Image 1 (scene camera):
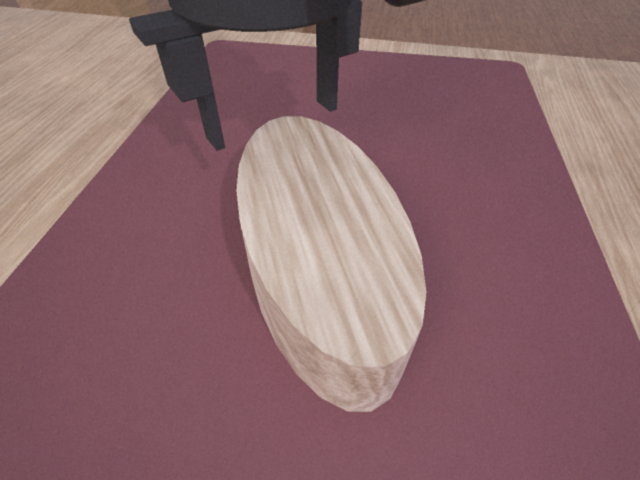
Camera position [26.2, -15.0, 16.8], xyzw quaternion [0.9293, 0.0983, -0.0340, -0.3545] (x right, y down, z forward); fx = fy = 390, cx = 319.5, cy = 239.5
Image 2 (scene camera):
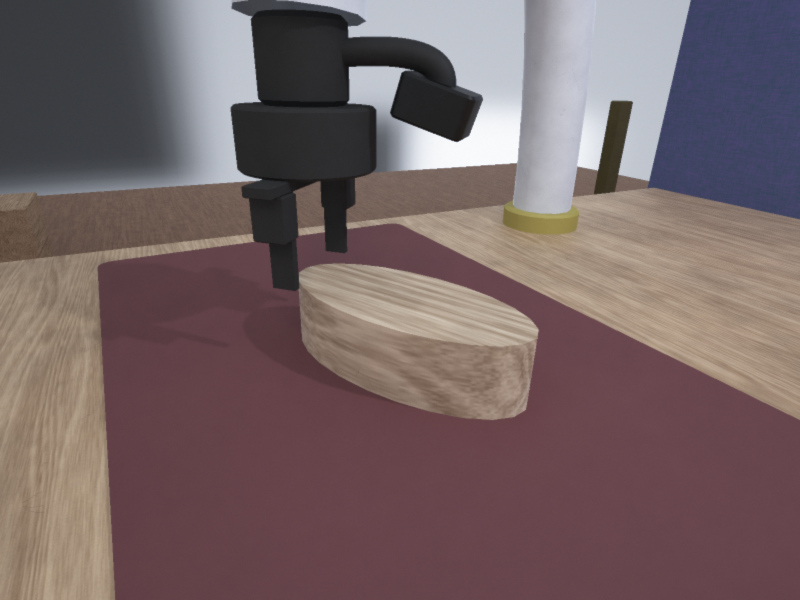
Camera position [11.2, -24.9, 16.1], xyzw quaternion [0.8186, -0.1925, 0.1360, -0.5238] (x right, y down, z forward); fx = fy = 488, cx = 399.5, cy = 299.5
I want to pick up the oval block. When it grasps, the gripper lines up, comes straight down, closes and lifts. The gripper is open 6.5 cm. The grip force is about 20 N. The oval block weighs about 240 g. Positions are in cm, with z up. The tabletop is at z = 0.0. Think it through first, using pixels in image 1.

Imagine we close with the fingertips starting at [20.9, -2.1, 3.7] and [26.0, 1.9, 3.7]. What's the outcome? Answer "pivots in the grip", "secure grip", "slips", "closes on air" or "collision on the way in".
Open fingertips: [266, 210] and [380, 173]
Their height above the table: 3.7 cm
Way in: a finger hits the oval block at [250, 193].
Answer: collision on the way in
